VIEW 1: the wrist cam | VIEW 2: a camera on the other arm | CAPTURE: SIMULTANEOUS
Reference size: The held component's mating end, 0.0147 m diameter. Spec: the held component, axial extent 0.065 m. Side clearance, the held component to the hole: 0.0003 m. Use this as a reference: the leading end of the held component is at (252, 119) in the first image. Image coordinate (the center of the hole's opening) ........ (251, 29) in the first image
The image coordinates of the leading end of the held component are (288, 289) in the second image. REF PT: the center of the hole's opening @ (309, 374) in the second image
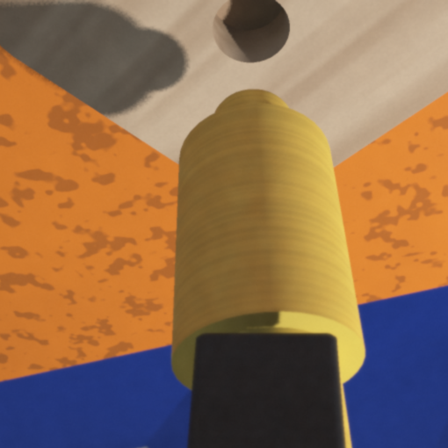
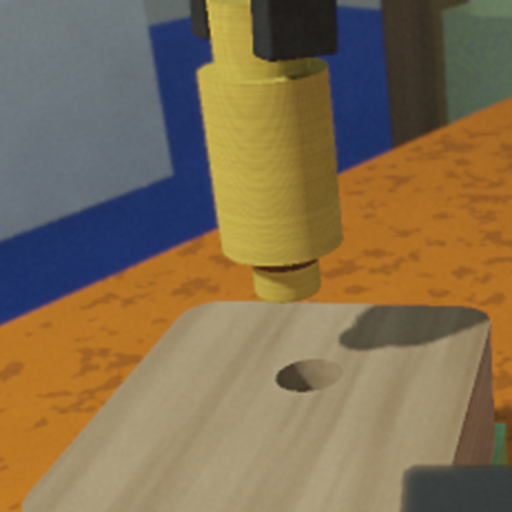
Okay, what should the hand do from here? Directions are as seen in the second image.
Move the held component 2.1 mm right and 6.1 mm towards the camera. Then guide it straight in.
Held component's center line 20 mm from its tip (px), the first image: (257, 199)
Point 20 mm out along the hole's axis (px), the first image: (257, 95)
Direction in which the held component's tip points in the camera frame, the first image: [-0.06, -0.79, 0.61]
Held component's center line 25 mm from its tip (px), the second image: (276, 184)
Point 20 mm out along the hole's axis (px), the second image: (299, 295)
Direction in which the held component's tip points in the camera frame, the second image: [0.02, 0.91, 0.42]
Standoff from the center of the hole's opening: 19.0 mm
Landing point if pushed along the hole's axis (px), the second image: (298, 363)
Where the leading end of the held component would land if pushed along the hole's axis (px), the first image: (247, 57)
